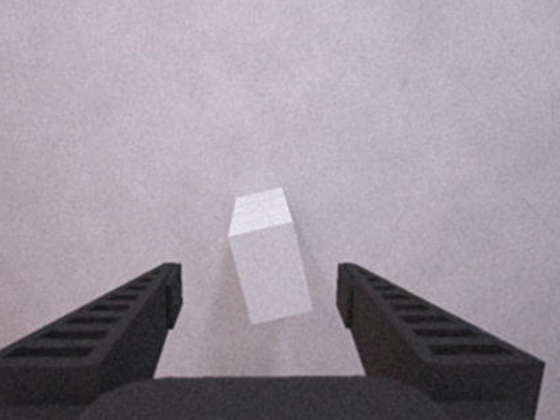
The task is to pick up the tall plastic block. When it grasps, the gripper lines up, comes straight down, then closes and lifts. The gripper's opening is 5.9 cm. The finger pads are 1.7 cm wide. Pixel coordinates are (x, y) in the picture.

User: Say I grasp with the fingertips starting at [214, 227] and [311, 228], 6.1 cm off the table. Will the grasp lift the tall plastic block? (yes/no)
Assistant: yes
